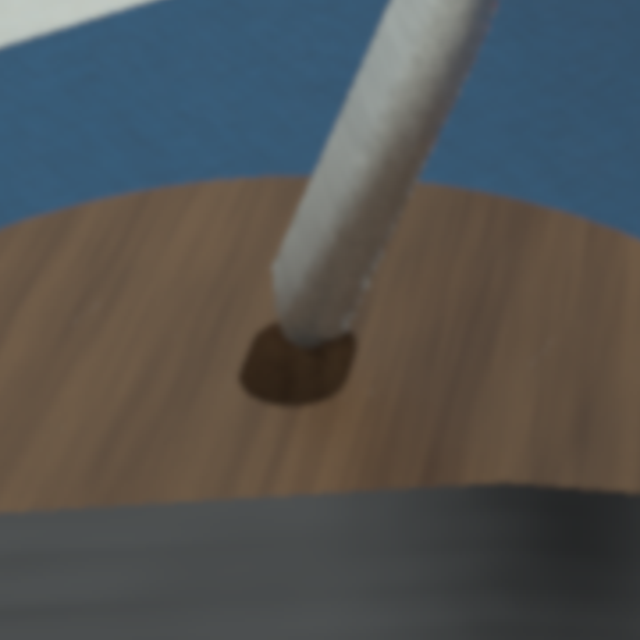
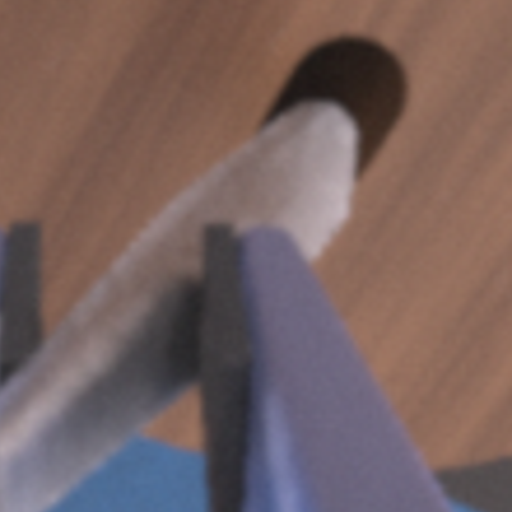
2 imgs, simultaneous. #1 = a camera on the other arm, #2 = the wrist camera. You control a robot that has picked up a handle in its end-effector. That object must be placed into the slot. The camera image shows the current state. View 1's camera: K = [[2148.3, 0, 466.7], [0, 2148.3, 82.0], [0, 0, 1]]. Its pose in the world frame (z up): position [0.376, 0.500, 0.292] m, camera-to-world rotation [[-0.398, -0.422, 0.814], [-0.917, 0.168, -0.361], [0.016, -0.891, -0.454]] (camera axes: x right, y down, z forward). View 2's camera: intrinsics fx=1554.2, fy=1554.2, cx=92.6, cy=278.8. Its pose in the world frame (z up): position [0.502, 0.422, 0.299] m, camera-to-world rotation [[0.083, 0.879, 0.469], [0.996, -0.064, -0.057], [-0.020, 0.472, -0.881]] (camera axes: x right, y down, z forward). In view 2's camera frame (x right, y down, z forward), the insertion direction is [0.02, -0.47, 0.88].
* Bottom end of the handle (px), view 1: [298, 322]
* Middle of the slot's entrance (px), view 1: [298, 360]
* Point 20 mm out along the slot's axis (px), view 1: [295, 201]
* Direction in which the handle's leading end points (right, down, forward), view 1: [-0.37, 0.78, 0.51]
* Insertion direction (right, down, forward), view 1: [-0.02, 0.89, 0.45]
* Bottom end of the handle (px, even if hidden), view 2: [323, 161]
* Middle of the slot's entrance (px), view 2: [331, 117]
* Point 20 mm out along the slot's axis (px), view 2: [358, 206]
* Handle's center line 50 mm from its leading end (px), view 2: [181, 298]
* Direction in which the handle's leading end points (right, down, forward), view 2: [0.33, -0.25, 0.91]
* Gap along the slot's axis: 3 mm
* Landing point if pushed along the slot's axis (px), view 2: [320, 151]
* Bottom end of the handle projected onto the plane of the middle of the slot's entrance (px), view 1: [298, 341]

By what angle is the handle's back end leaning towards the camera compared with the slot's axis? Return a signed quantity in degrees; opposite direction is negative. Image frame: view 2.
18

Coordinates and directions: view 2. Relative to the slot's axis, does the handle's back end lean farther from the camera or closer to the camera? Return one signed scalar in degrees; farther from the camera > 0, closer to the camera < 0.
-18

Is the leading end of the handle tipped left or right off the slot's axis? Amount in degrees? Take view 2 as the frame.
Right, 13°

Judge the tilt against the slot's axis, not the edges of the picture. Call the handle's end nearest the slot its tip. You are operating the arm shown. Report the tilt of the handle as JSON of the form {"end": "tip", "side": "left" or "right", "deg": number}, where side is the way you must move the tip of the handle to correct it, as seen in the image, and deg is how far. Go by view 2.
{"end": "tip", "side": "left", "deg": 13}

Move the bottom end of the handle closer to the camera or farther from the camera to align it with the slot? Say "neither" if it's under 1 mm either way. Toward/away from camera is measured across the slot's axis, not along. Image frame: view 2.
Closer

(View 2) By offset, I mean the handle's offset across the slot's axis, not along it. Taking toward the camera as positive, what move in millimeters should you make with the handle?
3 mm

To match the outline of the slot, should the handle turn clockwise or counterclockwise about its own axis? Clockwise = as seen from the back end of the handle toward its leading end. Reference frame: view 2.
Clockwise

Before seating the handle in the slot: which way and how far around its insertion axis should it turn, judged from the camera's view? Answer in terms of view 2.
clockwise 27°
